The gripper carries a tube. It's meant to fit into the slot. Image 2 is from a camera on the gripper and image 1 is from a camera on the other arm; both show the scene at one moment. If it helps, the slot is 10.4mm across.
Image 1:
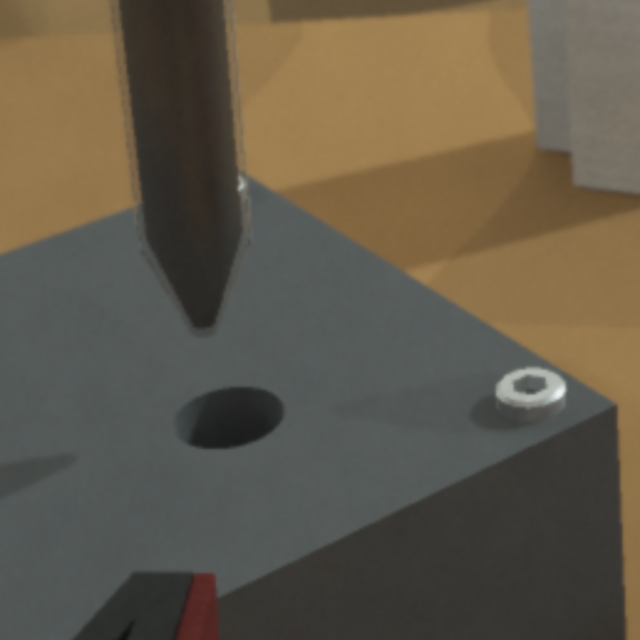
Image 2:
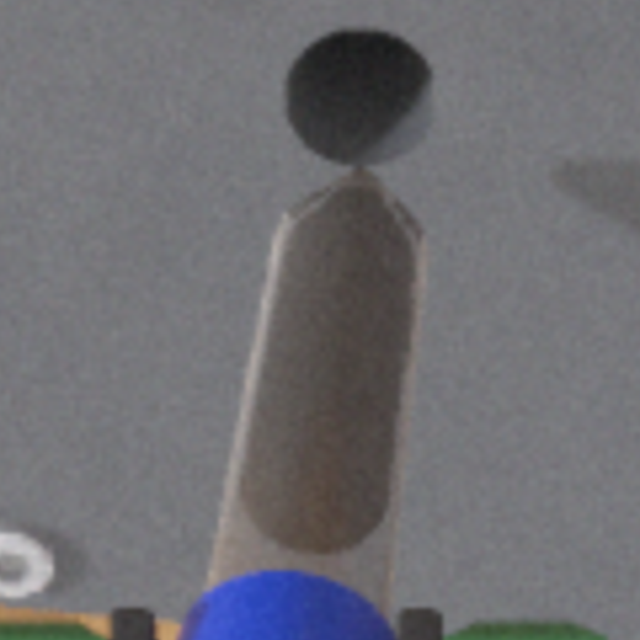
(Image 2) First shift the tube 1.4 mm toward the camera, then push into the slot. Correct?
No. Tilt the tube's rear end 4.2° right, pivoting on its tip. Then make that move, and push it straight in.
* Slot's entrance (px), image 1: (228, 417)
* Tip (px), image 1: (204, 330)
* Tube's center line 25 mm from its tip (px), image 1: (177, 64)
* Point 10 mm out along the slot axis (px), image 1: (211, 323)
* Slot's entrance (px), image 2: (360, 99)
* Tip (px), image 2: (361, 185)
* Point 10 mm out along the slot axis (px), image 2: (360, 176)
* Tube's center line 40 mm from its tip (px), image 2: (304, 555)
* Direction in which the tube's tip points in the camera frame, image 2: [0.07, -0.67, 0.74]
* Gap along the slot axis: 8.8 mm
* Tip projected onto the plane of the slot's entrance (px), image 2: (361, 117)
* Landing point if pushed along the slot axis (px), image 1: (219, 412)
